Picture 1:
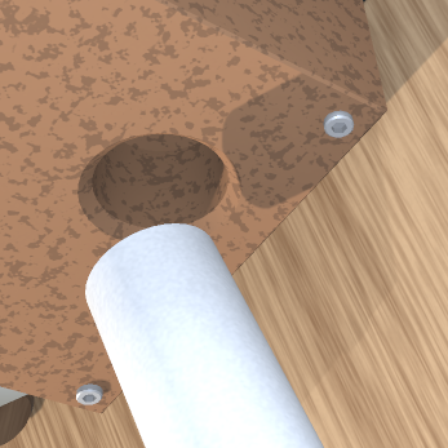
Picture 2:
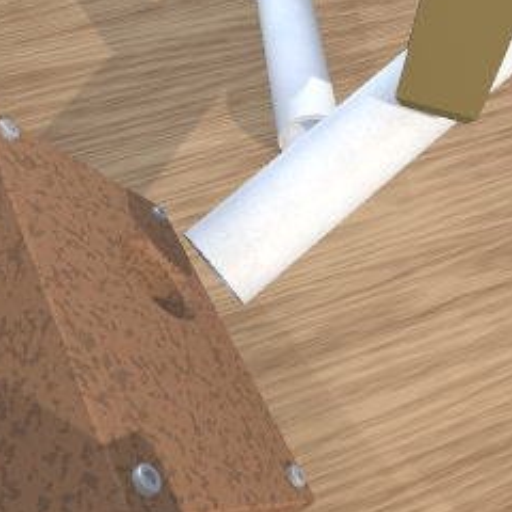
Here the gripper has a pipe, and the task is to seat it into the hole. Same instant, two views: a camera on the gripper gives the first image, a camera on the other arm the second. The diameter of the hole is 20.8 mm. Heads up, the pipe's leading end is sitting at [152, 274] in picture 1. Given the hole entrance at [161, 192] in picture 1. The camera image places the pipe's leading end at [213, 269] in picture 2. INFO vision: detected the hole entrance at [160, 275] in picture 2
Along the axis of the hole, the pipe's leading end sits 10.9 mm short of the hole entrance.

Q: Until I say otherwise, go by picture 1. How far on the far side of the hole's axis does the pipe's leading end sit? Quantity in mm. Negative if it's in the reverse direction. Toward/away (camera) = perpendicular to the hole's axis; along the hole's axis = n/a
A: 6.6

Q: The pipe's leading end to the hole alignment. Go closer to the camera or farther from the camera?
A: Closer

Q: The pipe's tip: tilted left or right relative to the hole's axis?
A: Left

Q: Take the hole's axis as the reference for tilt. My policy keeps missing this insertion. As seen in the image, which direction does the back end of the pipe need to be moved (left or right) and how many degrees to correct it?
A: Left, 19 degrees
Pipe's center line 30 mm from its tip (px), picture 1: [226, 430]
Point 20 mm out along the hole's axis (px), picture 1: [159, 292]
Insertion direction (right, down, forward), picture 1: [-0.18, -0.62, 0.76]
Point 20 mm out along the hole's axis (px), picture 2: [227, 220]
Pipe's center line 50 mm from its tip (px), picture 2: [381, 127]
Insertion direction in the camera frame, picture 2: [-0.77, 0.61, 0.21]
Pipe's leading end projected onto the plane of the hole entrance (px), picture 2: [176, 299]
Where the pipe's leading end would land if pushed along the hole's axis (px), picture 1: [153, 221]
